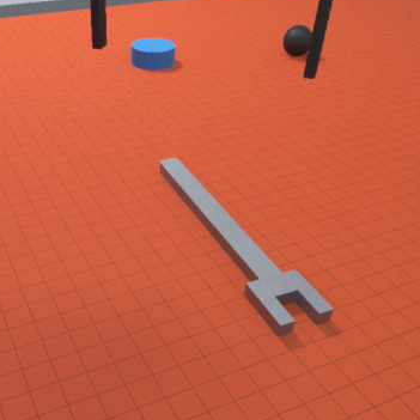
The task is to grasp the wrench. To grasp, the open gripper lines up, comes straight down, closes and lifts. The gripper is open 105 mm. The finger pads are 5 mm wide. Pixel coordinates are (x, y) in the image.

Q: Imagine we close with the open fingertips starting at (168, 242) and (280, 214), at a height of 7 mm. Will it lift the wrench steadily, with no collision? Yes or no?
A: Yes
